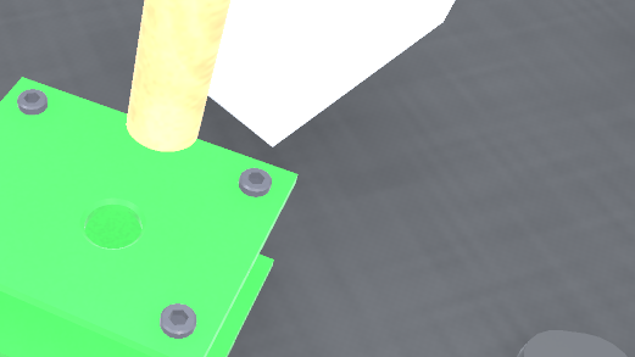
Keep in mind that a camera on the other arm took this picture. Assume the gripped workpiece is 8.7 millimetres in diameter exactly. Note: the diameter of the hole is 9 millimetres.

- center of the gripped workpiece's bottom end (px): (161, 130)
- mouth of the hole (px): (113, 223)
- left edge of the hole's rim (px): (84, 222)
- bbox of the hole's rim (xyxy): [84, 201, 141, 245]
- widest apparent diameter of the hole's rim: 58 px
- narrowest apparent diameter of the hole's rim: 44 px
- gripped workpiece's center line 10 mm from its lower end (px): (176, 56)
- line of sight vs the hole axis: 40°
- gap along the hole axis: 26.6 mm
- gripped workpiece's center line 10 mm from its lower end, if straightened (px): (165, 60)
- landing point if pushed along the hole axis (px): (154, 265)

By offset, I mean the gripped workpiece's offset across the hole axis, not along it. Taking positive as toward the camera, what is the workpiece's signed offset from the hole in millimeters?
+8.1 mm

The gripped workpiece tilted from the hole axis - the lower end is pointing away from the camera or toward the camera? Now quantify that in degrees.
5° toward

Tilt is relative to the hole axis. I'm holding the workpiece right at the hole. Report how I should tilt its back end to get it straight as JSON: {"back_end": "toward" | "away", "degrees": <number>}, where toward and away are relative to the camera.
{"back_end": "toward", "degrees": 5}
